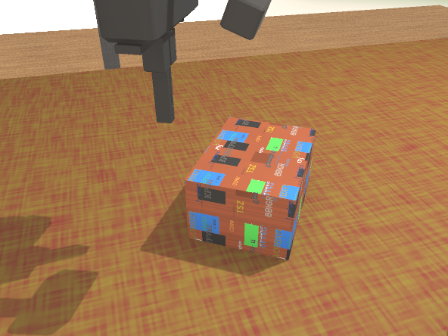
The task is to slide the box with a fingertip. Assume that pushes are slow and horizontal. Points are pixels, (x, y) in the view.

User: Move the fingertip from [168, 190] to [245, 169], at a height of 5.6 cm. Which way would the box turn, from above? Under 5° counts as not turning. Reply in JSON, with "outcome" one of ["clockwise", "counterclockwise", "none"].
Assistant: {"outcome": "counterclockwise"}
